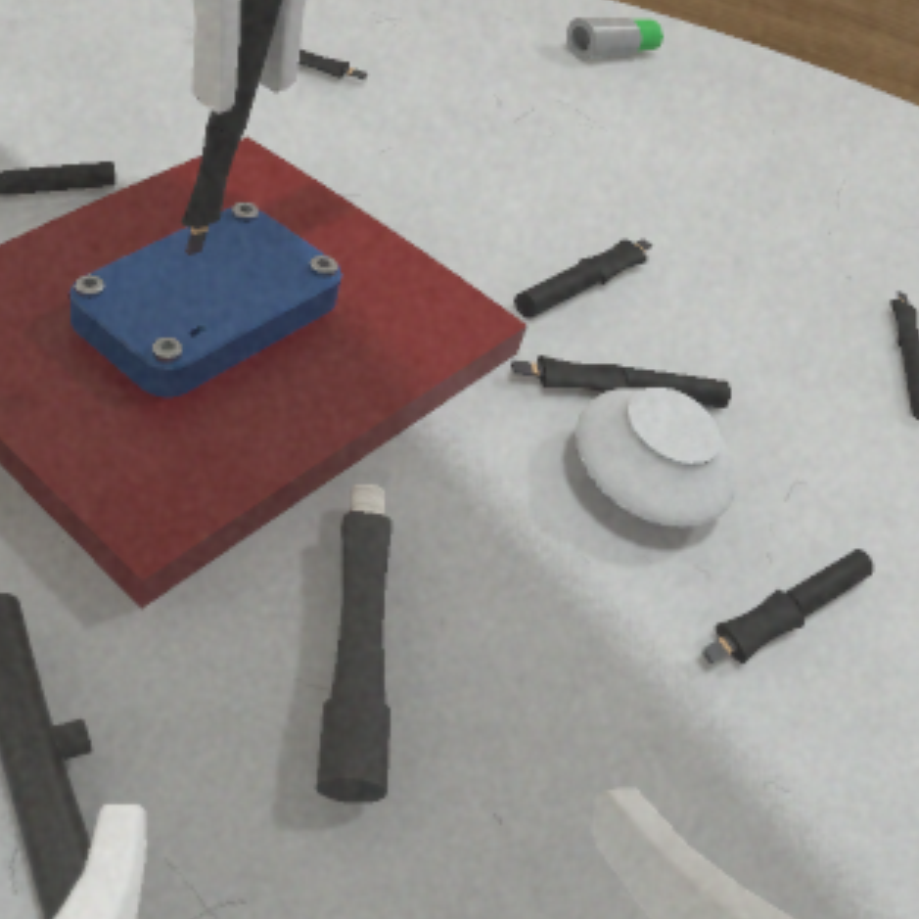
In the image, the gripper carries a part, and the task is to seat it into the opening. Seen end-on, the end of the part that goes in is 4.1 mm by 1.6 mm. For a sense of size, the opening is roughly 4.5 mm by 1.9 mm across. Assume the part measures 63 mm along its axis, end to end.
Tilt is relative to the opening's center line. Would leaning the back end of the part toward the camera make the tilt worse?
No

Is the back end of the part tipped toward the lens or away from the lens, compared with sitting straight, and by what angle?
Away from the lens, 8°

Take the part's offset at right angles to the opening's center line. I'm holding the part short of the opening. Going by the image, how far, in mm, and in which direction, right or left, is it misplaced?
2.3 mm, left

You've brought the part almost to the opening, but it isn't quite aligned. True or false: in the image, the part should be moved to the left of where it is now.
False

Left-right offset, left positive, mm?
2.3 mm

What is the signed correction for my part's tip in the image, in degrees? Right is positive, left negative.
9°
